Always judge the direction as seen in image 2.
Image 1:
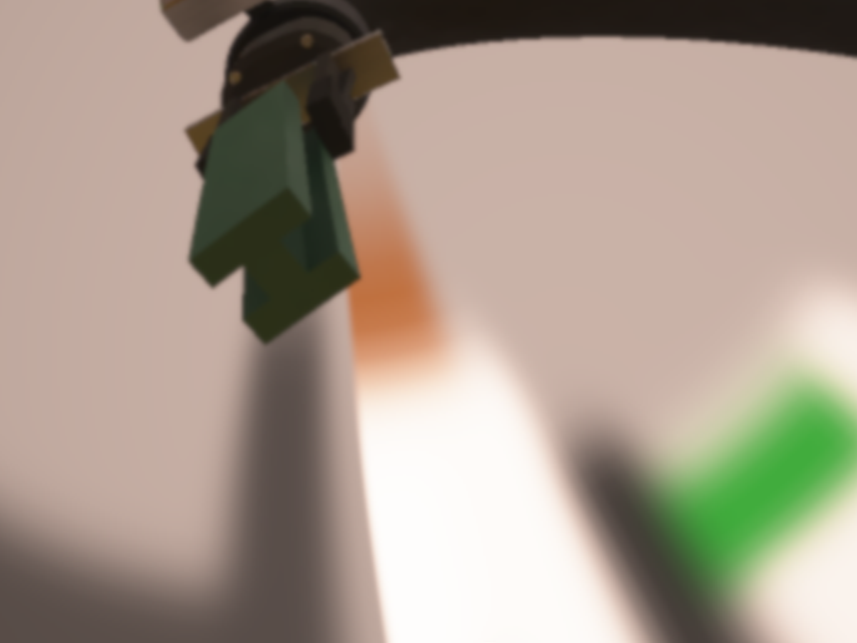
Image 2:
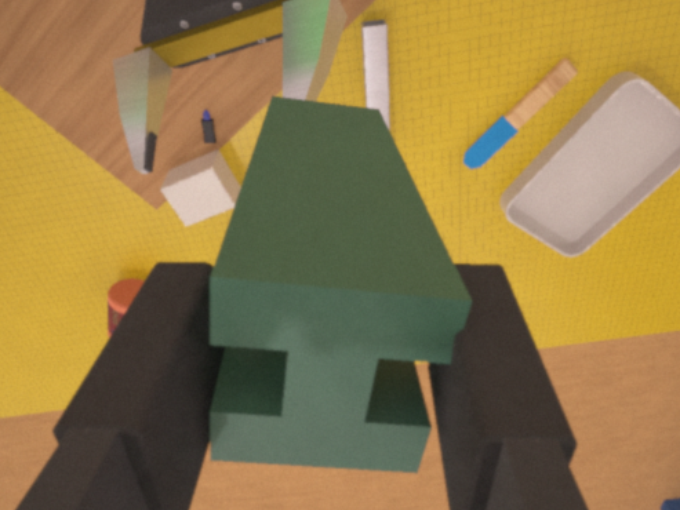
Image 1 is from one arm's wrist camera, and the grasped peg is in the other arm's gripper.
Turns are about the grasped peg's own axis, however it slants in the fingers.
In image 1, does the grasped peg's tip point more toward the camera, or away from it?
toward
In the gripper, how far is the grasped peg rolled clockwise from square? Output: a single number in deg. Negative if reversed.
8
